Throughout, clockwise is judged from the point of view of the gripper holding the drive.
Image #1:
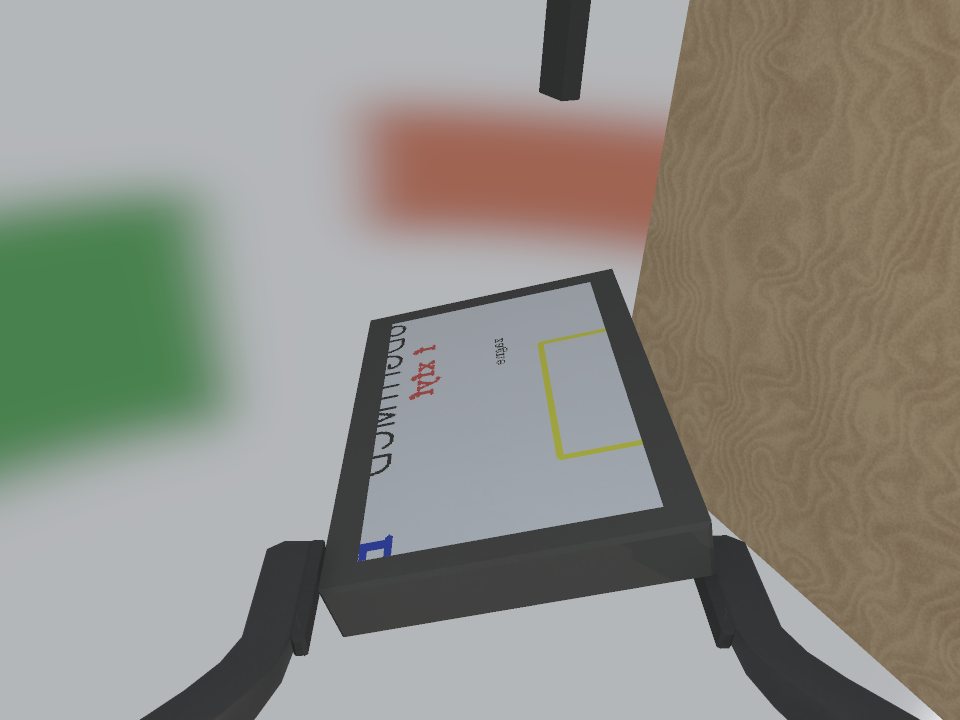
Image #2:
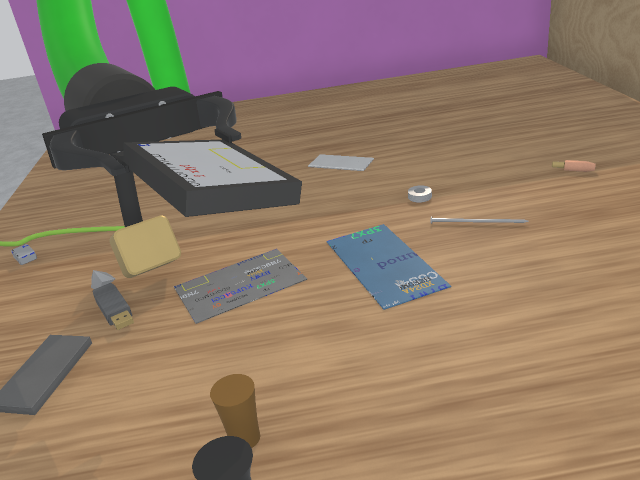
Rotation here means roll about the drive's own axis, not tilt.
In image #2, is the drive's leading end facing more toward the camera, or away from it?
Toward

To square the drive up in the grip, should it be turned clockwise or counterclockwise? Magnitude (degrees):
Clockwise, 13 degrees
